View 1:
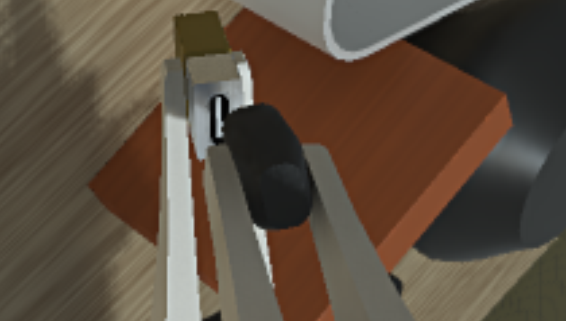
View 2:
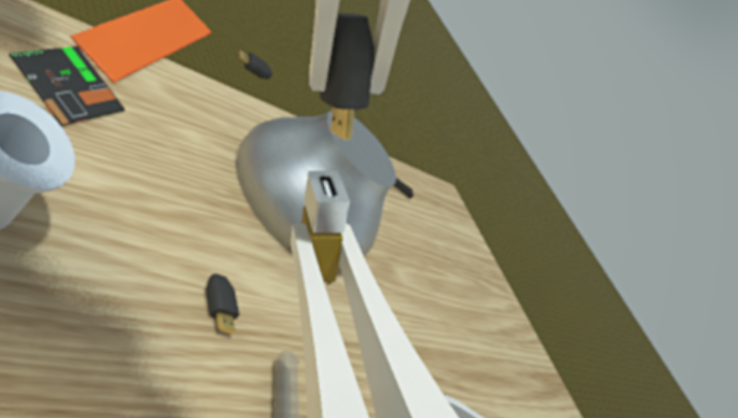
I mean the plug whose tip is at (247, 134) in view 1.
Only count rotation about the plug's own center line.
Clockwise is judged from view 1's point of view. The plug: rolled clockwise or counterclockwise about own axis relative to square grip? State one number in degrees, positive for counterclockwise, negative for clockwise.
+14
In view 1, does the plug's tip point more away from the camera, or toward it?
away
